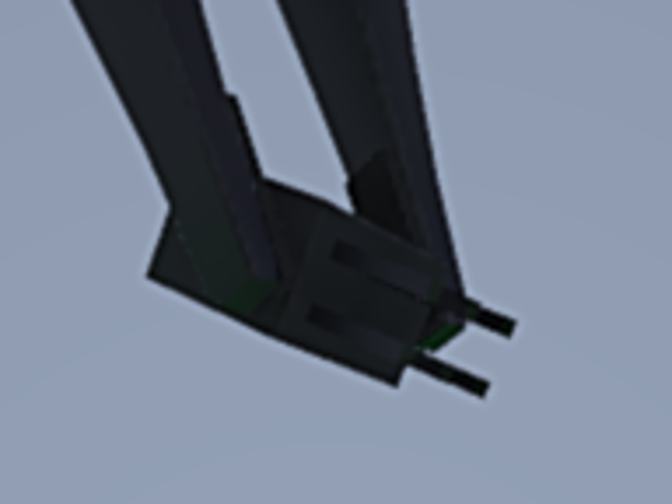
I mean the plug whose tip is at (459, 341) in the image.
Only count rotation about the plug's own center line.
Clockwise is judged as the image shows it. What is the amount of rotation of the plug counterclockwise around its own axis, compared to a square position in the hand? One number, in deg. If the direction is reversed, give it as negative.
-7

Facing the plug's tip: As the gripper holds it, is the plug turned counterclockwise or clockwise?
clockwise

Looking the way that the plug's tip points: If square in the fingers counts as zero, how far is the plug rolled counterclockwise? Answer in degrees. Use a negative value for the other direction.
7
